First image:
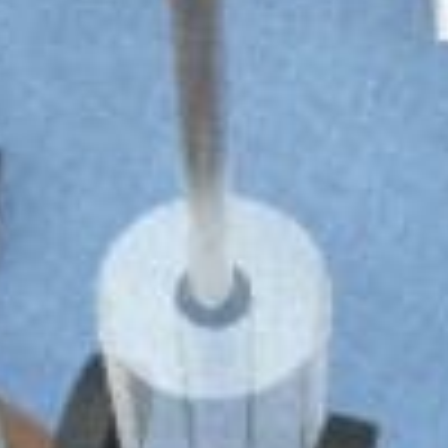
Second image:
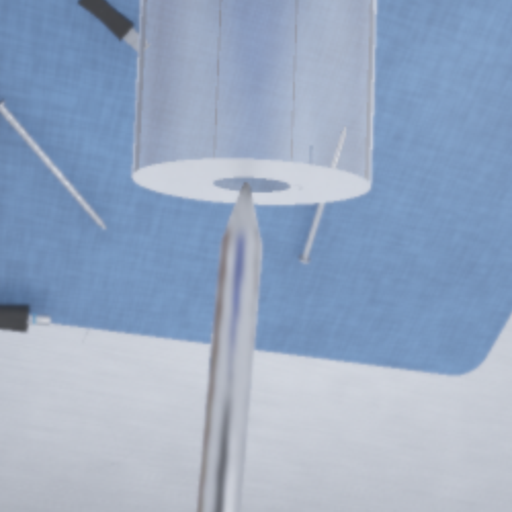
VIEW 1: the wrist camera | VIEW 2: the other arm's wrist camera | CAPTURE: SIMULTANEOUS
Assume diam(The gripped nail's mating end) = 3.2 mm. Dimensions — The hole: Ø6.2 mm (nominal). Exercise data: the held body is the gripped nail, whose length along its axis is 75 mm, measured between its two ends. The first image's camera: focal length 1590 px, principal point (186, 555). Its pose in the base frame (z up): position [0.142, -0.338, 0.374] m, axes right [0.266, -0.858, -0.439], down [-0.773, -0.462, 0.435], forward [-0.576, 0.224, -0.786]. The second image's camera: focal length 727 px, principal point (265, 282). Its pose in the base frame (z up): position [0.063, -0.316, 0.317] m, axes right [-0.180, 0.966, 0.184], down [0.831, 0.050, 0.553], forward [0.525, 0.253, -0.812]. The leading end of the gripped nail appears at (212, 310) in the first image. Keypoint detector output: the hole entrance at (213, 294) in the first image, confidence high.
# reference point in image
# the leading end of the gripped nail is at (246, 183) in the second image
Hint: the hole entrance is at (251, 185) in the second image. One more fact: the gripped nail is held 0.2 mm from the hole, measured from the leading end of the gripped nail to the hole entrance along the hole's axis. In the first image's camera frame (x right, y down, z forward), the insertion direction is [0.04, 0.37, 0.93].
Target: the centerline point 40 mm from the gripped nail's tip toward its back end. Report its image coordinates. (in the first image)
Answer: (197, 9)
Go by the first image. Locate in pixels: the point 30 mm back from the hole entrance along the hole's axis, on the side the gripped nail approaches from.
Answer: (199, 37)
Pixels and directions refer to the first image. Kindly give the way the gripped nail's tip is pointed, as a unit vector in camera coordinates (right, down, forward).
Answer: [0.04, 0.26, 0.97]
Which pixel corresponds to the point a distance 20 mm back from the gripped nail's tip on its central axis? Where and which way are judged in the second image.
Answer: (223, 451)
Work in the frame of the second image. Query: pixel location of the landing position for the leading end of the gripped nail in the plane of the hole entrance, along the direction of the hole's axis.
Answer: (246, 181)
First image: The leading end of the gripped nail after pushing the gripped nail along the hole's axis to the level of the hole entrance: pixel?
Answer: (212, 312)
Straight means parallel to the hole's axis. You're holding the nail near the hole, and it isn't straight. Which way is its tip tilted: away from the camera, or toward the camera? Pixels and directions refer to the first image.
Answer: away
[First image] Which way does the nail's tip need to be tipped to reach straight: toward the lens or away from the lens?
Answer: Toward the lens, by 7°.
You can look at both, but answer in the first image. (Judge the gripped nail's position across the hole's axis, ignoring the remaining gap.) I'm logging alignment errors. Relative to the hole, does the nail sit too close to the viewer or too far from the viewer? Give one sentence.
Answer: It sits too close to the viewer.
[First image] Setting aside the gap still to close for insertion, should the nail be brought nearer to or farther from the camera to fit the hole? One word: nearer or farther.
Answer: farther
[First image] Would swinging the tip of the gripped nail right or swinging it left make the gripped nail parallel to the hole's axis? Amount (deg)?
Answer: 0 deg
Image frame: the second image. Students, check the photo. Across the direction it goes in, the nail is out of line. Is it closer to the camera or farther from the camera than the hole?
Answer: Closer
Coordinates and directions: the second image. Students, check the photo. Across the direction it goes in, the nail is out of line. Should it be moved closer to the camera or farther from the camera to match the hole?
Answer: Farther
